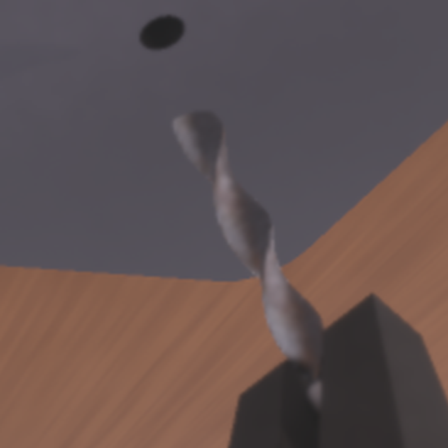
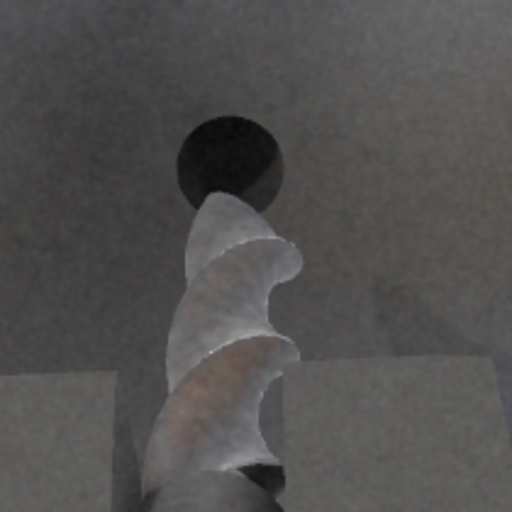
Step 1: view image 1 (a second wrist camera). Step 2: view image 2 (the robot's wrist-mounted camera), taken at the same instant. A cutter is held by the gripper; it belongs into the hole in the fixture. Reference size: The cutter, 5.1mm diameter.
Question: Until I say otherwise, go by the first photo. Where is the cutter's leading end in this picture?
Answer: (193, 119)
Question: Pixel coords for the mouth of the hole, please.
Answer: (162, 33)
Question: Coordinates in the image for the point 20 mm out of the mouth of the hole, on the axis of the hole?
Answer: (216, 181)
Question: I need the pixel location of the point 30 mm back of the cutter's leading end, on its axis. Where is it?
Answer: (307, 348)
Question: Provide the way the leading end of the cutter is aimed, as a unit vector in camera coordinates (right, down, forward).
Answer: [-0.38, -0.85, 0.35]
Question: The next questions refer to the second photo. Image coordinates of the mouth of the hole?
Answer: (230, 169)
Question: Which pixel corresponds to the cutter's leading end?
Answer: (246, 237)
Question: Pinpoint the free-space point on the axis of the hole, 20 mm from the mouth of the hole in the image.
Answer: (260, 292)
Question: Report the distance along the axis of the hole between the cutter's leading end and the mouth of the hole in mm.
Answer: 11.9 mm
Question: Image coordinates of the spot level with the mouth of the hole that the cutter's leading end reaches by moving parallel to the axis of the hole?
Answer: (230, 169)
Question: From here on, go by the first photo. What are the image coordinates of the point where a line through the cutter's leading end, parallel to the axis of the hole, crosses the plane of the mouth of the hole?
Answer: (162, 33)
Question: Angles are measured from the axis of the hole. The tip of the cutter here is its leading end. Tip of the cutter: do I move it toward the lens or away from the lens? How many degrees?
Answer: Toward the lens, 2°
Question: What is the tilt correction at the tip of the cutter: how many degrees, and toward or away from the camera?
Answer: 2° toward the camera
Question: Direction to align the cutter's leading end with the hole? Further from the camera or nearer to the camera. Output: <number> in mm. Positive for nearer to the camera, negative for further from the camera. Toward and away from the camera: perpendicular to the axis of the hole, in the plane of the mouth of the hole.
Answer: 0.0
